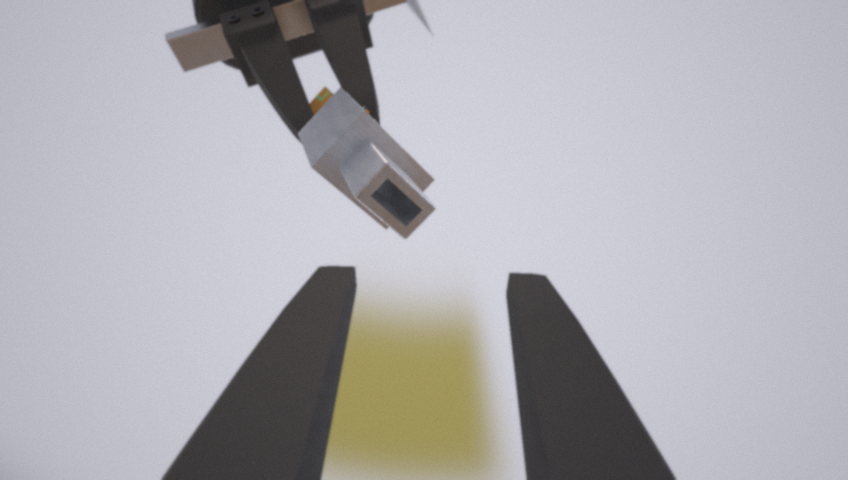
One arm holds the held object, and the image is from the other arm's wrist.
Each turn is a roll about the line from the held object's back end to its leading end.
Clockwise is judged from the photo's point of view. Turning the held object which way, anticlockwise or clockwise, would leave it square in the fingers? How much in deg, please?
27.8° clockwise

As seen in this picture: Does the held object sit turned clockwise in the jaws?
no

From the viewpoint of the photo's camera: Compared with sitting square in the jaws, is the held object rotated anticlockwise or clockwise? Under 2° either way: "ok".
anticlockwise

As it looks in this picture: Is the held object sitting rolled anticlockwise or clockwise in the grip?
anticlockwise
